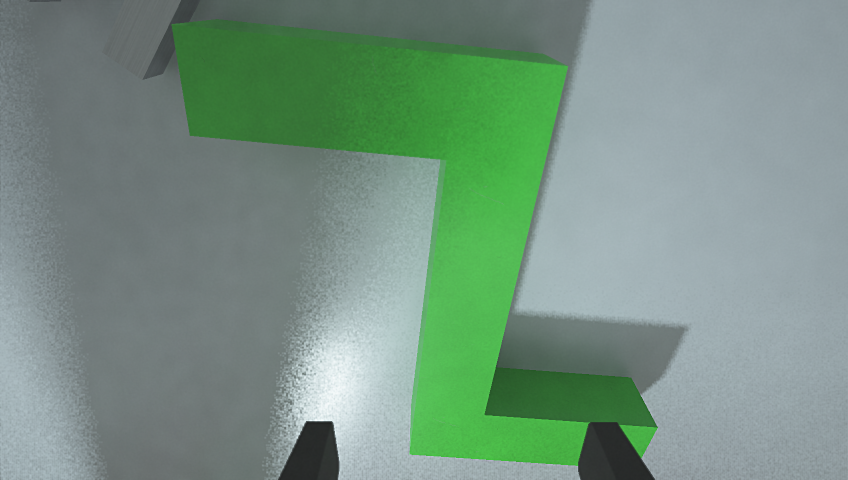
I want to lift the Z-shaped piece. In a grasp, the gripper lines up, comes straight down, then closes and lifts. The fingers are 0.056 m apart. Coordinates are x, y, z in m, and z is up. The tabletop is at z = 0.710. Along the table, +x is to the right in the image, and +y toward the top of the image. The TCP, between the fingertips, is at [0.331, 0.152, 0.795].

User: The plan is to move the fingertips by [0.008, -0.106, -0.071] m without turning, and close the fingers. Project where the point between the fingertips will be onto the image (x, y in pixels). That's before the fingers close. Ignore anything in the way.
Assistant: [457, 455]

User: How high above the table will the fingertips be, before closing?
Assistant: 0.014 m

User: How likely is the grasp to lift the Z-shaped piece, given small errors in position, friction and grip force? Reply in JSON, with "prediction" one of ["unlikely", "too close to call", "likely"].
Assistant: {"prediction": "unlikely"}
